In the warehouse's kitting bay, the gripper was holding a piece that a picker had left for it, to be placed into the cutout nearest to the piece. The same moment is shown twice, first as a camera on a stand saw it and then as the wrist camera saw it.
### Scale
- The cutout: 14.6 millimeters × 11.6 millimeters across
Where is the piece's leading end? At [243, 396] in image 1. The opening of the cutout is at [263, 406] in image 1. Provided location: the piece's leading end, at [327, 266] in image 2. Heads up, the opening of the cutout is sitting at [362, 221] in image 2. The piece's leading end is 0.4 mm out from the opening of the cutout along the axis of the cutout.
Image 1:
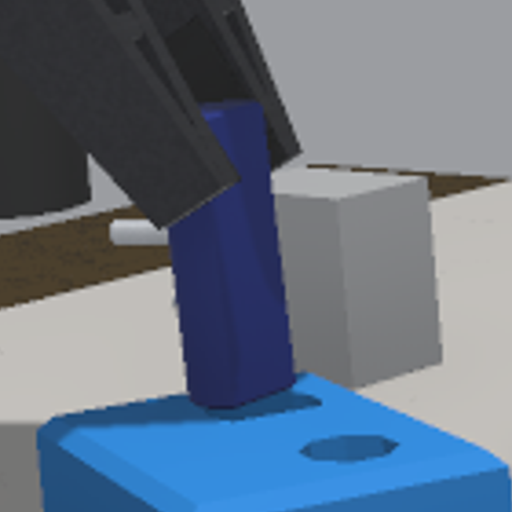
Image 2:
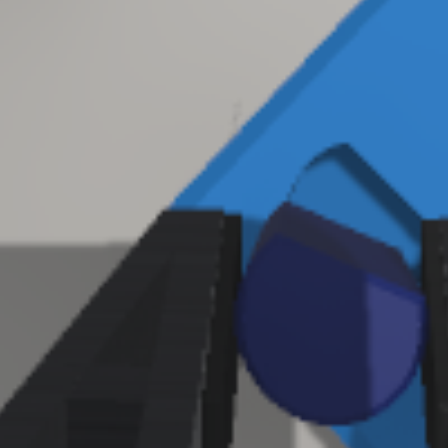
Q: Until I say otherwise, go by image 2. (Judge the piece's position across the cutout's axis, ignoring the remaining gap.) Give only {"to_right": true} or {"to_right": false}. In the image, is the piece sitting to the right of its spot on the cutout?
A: {"to_right": false}
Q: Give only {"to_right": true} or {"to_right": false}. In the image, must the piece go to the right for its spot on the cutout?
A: {"to_right": true}
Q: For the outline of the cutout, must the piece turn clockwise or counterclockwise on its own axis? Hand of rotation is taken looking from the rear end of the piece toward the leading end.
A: Clockwise
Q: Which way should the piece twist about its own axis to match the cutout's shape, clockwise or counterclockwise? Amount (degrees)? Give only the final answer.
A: 23° clockwise
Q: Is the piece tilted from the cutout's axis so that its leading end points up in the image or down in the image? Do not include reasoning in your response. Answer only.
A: Up
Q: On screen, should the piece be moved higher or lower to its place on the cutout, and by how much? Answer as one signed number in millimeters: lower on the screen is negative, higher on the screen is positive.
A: +3.9 mm
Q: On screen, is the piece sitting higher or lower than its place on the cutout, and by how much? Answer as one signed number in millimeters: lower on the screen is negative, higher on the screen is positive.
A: -3.9 mm
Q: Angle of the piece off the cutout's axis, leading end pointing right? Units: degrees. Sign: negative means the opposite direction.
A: -1
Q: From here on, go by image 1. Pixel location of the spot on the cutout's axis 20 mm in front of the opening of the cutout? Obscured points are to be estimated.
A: [249, 249]
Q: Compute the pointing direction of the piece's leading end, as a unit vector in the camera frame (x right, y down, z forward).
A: [0.13, 0.99, 0.05]
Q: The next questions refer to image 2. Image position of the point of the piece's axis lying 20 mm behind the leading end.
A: [329, 292]
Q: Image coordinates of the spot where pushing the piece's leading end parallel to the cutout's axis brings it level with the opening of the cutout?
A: [327, 266]
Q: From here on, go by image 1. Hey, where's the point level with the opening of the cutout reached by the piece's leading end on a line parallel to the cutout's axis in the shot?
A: [243, 399]
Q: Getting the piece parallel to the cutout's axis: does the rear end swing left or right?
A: Right
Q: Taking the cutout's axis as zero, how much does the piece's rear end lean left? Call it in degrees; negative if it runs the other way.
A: 2
